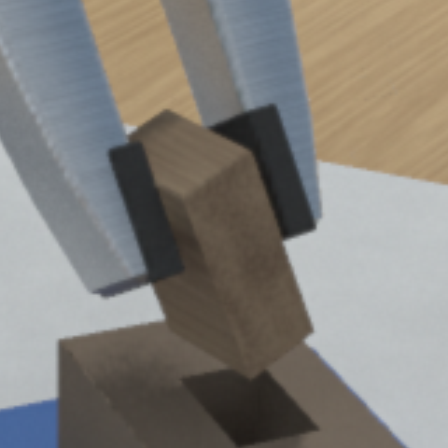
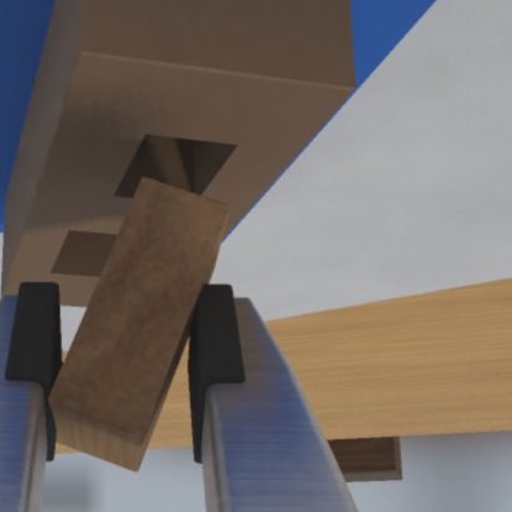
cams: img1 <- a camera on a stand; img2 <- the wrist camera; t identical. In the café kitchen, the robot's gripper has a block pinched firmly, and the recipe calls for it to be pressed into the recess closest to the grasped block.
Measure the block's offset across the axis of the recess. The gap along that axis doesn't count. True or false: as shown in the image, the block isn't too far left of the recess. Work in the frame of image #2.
True

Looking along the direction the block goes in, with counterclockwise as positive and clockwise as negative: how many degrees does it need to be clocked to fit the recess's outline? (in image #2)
-13°

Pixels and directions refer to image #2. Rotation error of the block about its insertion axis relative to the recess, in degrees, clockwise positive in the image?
-13

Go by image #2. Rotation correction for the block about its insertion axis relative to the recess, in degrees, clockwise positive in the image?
+13

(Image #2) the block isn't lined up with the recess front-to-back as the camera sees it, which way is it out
forward, toward the camera

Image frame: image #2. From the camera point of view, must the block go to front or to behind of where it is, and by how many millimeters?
To behind, 4.1 mm

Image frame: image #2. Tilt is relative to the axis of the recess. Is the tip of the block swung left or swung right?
It's swung right.

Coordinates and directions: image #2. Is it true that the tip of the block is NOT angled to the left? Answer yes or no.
yes

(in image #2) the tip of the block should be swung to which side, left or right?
left

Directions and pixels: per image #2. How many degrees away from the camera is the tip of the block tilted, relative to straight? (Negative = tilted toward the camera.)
6°

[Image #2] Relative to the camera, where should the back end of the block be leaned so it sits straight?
Away from the camera
